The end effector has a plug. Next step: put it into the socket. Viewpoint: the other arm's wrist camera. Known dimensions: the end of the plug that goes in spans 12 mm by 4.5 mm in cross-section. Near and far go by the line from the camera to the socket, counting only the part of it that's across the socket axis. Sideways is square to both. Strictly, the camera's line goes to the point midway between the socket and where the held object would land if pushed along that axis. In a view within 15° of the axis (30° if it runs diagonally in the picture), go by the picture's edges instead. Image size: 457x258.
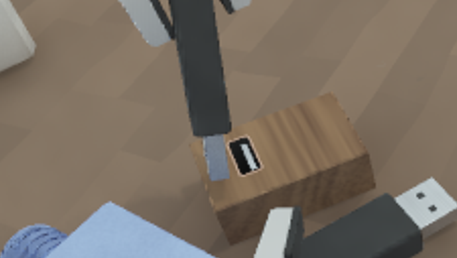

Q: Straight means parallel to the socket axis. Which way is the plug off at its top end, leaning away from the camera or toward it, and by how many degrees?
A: Away from the camera, 16°
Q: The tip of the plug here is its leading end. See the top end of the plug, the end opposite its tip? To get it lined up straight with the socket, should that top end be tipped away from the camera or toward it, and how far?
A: Toward the camera, 16 degrees.
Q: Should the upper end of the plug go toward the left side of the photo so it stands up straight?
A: Yes
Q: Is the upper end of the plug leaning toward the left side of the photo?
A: No
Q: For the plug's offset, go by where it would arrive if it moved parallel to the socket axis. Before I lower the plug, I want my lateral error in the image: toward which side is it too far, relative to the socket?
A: The left.
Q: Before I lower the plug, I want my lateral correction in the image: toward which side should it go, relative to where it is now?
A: The right.
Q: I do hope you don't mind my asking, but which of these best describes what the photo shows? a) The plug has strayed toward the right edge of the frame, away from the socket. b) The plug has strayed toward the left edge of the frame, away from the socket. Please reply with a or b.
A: b
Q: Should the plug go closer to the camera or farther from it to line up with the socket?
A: Farther
